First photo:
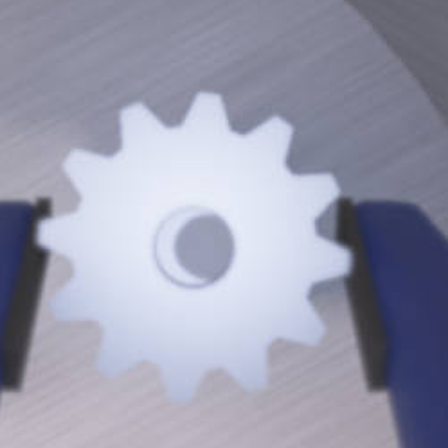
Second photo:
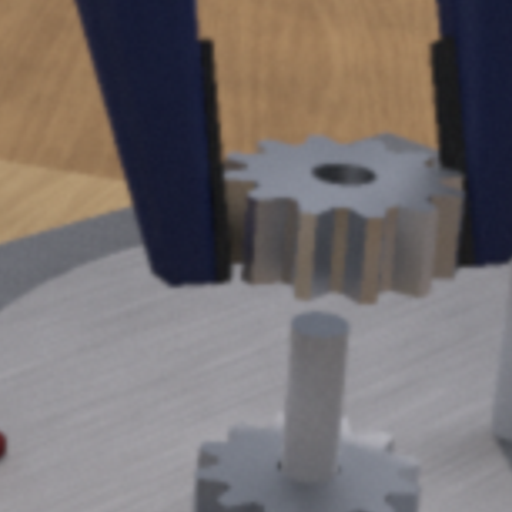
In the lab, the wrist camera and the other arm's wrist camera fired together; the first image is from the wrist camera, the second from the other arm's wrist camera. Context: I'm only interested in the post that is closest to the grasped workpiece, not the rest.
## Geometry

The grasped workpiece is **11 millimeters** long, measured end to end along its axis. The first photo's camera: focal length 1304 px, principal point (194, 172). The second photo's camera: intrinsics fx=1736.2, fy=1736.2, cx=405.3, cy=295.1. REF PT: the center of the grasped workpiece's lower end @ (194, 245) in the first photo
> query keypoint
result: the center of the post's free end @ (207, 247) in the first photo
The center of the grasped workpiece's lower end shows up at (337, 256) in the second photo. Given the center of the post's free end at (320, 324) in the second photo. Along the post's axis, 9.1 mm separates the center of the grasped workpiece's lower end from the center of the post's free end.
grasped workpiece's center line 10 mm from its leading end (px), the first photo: (194, 247)
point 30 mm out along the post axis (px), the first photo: (213, 246)
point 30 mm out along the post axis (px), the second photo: (338, 94)
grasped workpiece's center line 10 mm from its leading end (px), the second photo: (343, 180)
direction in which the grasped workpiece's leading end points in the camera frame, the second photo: [-0.09, 0.92, 0.39]
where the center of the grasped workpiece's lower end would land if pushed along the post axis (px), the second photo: (332, 323)
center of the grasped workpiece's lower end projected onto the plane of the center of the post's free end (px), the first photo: (193, 246)
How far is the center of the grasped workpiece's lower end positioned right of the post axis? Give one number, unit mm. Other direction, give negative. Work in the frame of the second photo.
1
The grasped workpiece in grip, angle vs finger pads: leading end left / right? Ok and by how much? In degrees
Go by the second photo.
0°
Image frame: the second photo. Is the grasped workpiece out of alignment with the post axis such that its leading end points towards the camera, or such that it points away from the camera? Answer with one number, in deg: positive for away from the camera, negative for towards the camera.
-1
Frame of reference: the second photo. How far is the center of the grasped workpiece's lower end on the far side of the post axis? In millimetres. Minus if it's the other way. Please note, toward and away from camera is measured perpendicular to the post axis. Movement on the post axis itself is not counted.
0
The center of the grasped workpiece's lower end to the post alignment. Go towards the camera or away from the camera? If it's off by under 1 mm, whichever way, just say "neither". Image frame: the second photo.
neither
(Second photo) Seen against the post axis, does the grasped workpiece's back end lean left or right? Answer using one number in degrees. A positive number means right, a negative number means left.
0
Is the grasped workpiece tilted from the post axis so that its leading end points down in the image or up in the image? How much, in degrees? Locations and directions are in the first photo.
up, 1°
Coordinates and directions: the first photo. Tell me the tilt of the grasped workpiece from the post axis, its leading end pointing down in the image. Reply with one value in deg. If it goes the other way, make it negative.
-1
